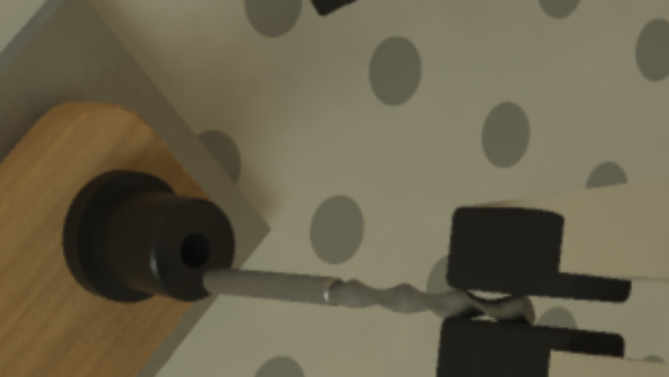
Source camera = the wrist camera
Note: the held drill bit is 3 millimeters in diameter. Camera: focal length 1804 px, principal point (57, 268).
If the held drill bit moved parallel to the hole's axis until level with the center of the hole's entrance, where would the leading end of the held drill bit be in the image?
(188, 274)

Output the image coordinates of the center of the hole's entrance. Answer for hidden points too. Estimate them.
(195, 250)

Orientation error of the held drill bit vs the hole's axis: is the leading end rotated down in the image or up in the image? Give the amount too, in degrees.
5 degrees down

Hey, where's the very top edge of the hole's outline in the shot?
(199, 233)

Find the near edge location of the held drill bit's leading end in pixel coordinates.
(201, 277)

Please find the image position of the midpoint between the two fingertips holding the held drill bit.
(470, 304)

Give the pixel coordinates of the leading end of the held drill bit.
(212, 280)

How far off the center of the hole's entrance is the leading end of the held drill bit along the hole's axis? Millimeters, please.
4.6 mm

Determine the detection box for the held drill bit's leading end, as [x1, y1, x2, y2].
[201, 266, 222, 293]

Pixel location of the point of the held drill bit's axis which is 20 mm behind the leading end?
(326, 290)
